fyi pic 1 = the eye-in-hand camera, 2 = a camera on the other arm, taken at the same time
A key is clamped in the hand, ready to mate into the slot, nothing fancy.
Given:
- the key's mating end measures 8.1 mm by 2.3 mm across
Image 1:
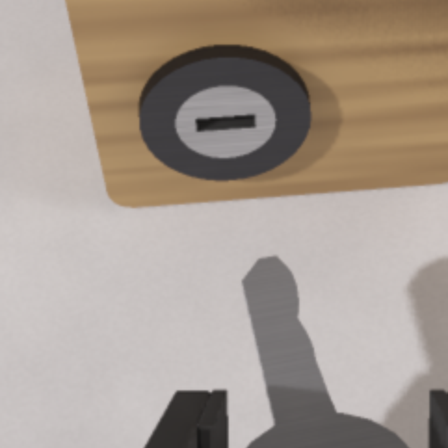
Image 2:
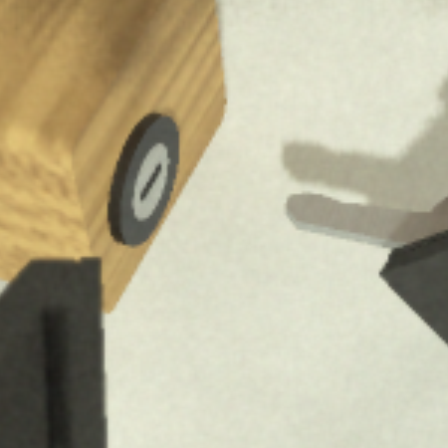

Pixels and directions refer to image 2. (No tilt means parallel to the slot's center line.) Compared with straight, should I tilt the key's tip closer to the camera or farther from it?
Farther from the camera.

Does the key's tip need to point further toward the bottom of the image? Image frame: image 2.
No

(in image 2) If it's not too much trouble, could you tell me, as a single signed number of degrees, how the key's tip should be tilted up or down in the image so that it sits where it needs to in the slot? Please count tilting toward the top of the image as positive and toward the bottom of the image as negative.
+5°

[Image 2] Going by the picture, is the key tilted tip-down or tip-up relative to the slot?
tip-down

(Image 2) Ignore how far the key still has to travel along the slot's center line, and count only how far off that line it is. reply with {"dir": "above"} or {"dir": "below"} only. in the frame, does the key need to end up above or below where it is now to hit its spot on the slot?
{"dir": "below"}

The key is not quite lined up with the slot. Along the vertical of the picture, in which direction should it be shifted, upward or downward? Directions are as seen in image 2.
Downward

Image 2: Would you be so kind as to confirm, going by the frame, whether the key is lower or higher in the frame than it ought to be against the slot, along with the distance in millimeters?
Higher, 3.1 mm

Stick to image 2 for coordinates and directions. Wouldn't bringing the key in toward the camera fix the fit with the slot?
Yes
